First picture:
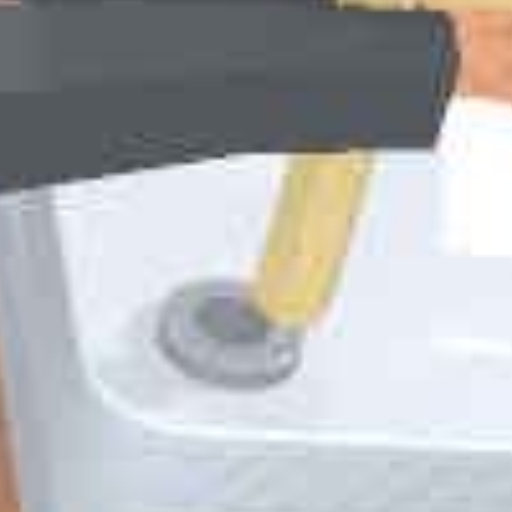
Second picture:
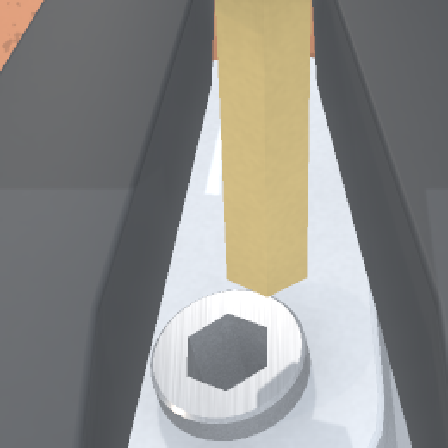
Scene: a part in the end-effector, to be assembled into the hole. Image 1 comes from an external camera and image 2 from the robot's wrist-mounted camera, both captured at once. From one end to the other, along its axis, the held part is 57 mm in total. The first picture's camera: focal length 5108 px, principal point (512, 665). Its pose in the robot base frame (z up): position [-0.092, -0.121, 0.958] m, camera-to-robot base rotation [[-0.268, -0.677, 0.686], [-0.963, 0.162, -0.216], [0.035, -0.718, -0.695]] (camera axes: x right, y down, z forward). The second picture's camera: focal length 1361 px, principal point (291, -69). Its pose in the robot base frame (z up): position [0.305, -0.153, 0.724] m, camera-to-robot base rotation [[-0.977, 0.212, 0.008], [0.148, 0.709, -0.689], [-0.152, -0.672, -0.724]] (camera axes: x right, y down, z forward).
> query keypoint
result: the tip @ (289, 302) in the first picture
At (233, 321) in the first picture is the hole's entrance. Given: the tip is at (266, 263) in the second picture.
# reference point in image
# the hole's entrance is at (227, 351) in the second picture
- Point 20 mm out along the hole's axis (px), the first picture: (268, 176)
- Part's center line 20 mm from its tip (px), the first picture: (327, 175)
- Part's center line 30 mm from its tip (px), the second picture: (263, 33)
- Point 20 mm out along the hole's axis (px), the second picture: (185, 215)
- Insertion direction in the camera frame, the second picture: [0.16, 0.80, 0.58]
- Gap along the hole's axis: 0.0075 m
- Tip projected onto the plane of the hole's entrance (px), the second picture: (279, 311)
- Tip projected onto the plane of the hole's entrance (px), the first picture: (276, 355)

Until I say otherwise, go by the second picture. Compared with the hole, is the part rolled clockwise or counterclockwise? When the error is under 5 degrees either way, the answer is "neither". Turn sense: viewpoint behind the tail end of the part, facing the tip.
neither

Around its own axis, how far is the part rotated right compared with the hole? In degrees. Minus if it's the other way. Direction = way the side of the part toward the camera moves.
0

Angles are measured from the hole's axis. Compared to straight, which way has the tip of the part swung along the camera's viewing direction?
Away from the camera

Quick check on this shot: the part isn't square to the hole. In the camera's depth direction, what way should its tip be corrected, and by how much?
Toward the camera, 3°

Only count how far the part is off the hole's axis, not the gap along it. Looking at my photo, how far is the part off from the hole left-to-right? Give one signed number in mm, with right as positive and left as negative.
+6.1 mm

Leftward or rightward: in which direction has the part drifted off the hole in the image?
Rightward

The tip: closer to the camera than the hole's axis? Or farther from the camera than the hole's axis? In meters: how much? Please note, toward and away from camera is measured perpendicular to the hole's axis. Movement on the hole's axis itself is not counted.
Farther, 0.0027 m

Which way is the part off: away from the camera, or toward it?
away

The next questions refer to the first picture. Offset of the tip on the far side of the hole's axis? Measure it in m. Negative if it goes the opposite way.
-0.0040

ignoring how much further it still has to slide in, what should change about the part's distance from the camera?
make it farther
